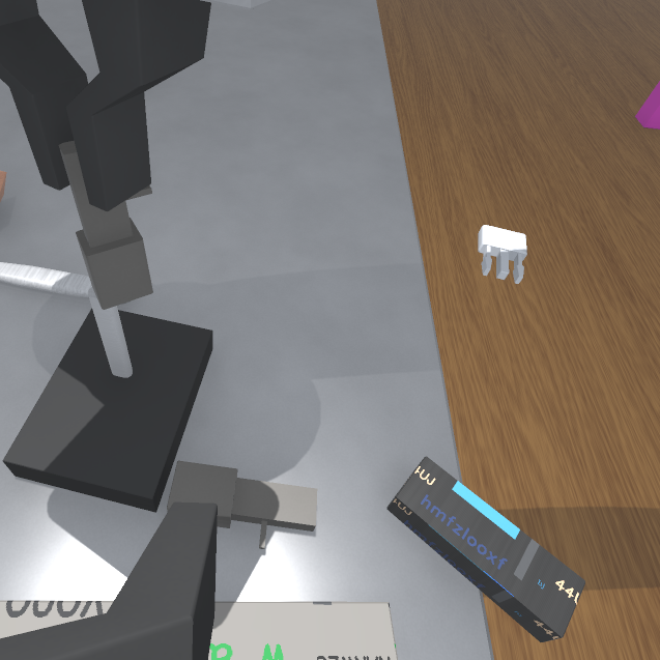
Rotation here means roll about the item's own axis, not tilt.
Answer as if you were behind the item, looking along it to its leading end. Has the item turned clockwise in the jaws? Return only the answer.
Yes
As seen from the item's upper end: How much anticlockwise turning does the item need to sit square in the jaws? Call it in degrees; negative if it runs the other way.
29
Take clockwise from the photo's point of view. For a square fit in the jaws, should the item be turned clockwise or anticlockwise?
Anticlockwise
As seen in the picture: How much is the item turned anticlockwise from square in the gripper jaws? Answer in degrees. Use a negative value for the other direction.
-29
